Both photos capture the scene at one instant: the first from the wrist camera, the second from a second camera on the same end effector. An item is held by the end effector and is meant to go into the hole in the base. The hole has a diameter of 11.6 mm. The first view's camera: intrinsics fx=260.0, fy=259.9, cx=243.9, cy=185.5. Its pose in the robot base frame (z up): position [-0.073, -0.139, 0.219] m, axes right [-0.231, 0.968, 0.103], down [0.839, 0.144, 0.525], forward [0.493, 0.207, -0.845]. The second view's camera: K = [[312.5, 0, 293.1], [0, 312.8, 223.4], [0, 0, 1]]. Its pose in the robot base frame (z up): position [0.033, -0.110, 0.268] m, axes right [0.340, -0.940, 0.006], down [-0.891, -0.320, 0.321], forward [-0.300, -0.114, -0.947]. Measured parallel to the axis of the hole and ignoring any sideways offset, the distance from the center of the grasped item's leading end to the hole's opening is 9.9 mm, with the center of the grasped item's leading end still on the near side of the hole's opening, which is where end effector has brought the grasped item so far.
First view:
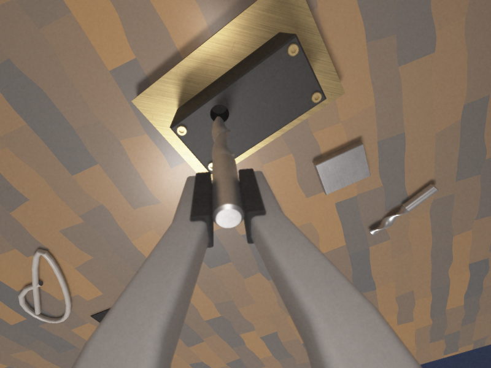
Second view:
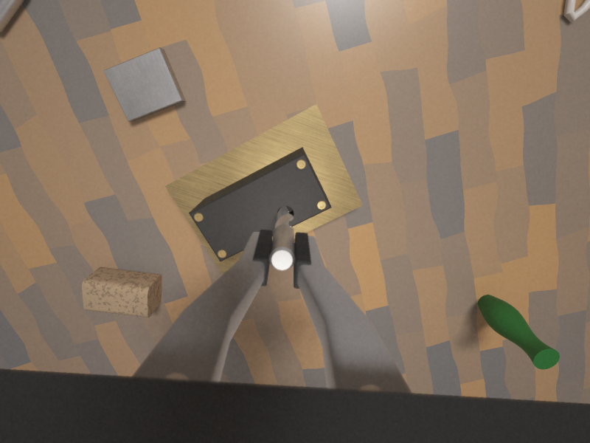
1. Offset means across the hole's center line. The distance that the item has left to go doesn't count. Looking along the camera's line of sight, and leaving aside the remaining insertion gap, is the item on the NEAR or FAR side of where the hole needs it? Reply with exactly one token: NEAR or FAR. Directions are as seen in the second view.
NEAR

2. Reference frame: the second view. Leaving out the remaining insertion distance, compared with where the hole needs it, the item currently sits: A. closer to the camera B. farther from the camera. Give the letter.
A

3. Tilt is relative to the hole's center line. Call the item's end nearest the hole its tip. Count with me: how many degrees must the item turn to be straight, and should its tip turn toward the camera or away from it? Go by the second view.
3 degrees, toward the camera.

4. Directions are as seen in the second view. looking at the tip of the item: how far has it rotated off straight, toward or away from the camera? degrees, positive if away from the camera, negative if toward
+3°
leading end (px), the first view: [220, 124]
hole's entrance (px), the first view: [219, 114]
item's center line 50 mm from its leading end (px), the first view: [224, 168]
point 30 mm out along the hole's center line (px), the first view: [220, 130]
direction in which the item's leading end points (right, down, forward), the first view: [-0.11, -0.57, 0.81]
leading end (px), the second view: [285, 213]
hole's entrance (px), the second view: [285, 213]
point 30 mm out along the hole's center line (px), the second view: [284, 228]
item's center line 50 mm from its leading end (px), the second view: [283, 236]
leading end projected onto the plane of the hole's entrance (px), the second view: [285, 209]
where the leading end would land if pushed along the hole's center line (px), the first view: [220, 119]
